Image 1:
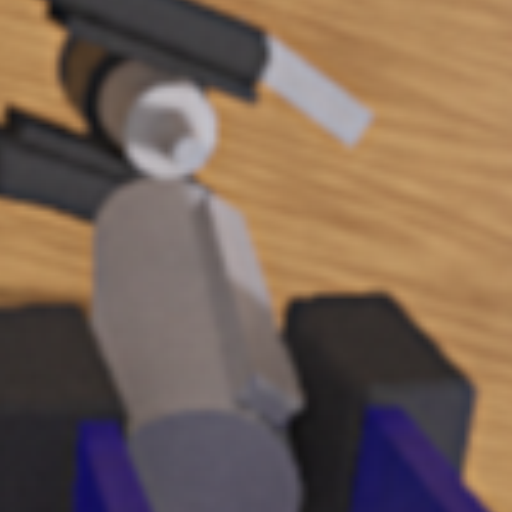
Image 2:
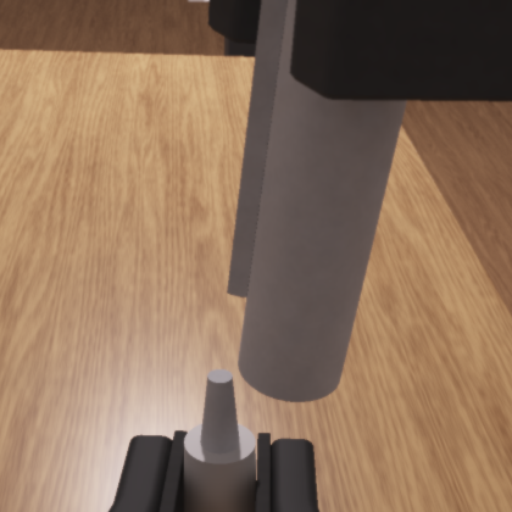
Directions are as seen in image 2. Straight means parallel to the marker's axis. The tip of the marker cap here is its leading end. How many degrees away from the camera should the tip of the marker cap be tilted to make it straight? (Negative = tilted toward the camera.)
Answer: -5°
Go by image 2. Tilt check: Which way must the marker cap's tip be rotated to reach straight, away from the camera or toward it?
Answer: The tip must be rotated 5° toward the camera.
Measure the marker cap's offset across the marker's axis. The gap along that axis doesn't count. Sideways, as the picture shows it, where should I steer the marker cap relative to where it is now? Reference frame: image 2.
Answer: Further left
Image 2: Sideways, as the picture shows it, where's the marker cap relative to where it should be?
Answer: Too far right
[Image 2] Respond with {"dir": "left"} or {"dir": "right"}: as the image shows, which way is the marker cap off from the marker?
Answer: {"dir": "right"}
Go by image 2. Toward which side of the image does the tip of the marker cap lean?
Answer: Left
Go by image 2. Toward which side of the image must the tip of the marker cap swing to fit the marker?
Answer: Right
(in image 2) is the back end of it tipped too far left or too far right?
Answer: right
